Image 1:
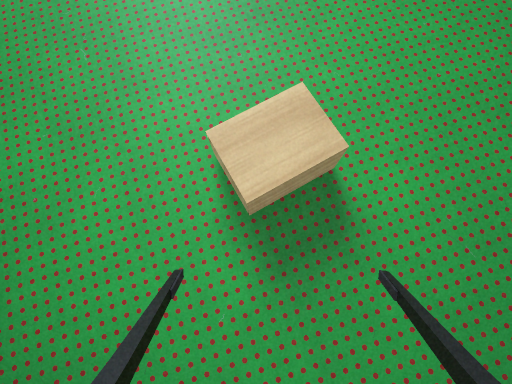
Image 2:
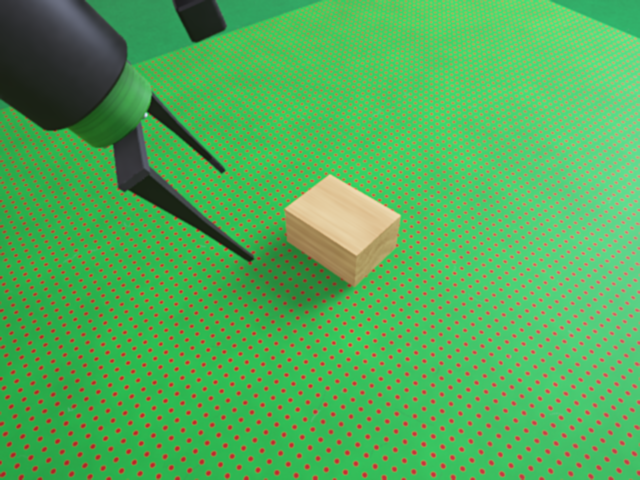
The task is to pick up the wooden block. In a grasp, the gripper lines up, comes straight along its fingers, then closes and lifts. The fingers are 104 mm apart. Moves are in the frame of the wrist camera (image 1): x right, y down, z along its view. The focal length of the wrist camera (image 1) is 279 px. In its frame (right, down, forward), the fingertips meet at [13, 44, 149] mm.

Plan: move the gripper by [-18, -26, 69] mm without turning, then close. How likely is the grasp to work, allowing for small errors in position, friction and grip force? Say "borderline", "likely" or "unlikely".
unlikely

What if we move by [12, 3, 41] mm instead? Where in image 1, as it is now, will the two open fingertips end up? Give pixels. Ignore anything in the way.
[216, 259] and [369, 260]

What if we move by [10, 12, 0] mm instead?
[202, 294] and [397, 296]
